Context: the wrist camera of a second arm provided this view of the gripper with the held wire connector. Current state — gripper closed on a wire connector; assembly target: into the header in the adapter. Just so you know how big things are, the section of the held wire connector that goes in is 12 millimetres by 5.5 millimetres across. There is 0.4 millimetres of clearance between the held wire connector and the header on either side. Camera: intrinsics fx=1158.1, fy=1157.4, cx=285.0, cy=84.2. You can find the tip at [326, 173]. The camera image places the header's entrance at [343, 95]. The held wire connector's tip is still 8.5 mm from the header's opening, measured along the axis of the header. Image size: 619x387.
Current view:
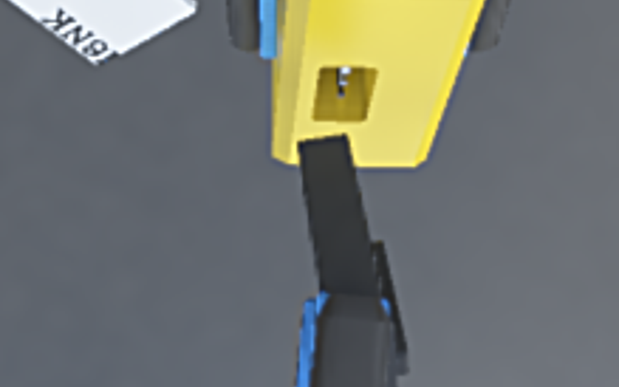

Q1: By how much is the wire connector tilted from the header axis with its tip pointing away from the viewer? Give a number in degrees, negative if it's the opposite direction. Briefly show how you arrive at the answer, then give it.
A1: If it were straight, the wire connector would be seen about 66° from end-on
It's seen about 47° from end-on
Its rear end leans 66 - 47 = 19° toward the viewer, so its tip points away from the viewer
Answer: 19
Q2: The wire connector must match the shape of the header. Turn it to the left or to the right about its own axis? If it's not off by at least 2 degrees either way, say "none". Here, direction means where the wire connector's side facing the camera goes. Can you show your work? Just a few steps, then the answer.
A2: Across its tip, its midline runs from [300, 177] to [351, 170]
Matched to the header, that would run from [300, 175] to [351, 172]
So it's rolled about 8° to the left
Answer: right
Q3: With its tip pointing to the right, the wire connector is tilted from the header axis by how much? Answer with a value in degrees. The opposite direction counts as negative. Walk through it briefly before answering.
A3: Tip at [326, 173]
10 mm back along its center line: [339, 246]
If it were straight, that would be at [327, 263]
The difference has a component of 12.6 px to the right
At about 9.89 px/mm, that's 12.6 / 9.89 = 1.3 mm
Its rear end leans asin(1.3 / 10) = 7° that way, so its tip points to the left
Answer: -7
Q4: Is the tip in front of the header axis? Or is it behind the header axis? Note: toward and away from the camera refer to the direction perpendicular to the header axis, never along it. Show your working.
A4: Tip at [326, 173], header at [343, 95]
Gap along the axis ≈ 8.5 mm
Pushed straight in, it lands at [324, 102]
Its miss has a component of 6.9 px away from the viewer
Scale that way ≈ 4.29 px/mm
Offset = 6.9 / 4.29 = 1.6 mm
Answer: behind
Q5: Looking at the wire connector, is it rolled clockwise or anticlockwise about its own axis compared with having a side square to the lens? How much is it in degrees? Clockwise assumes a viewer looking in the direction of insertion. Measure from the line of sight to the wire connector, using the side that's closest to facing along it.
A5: 3 degrees clockwise
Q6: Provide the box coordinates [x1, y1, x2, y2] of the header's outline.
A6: [310, 65, 379, 122]
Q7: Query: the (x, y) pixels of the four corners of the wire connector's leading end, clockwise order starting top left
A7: [295, 138], [348, 130], [355, 207], [305, 214]
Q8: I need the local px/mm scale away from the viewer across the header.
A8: 4.3
